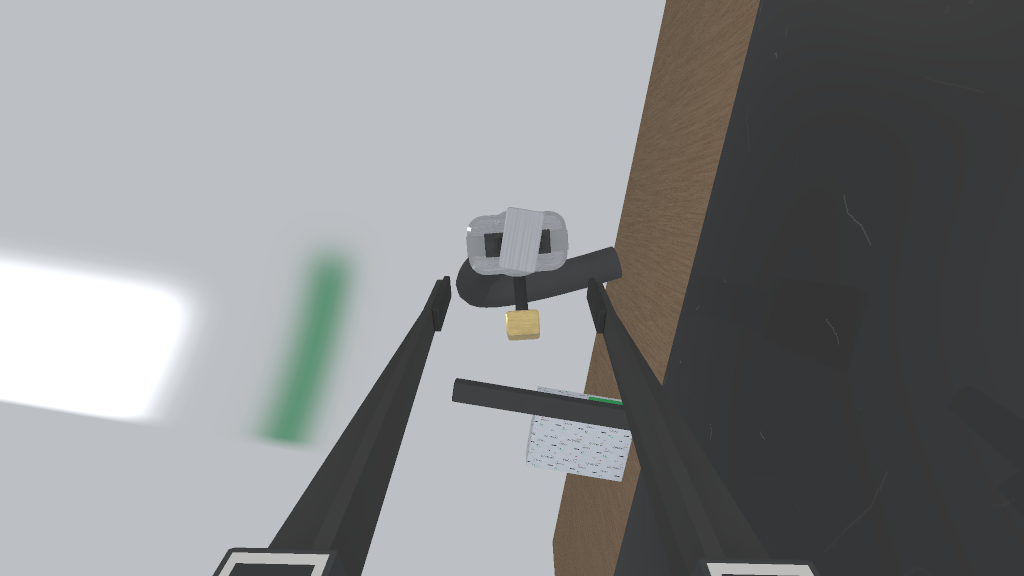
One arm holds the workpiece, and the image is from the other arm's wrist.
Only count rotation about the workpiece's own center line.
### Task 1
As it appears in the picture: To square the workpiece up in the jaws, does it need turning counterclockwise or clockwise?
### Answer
Counterclockwise

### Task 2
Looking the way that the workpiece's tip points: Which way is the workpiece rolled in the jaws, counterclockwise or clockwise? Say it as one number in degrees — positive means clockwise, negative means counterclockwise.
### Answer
-13
